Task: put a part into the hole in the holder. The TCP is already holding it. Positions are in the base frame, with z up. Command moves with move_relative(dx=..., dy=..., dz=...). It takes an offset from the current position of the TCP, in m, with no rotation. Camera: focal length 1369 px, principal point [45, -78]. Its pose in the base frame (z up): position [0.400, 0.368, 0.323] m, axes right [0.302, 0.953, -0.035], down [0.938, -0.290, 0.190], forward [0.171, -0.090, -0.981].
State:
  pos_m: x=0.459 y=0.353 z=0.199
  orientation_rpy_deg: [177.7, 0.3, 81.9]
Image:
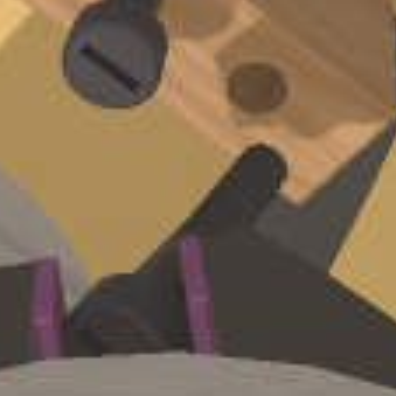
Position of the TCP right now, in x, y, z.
x=0.459 y=0.353 z=0.199
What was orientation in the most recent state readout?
[177.7, 0.3, 81.9]
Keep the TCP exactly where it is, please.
move_relative(dx=0.000, dy=0.000, dz=0.000)
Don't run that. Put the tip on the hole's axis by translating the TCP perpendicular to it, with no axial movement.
move_relative(dx=-0.004, dy=-0.001, dz=0.001)
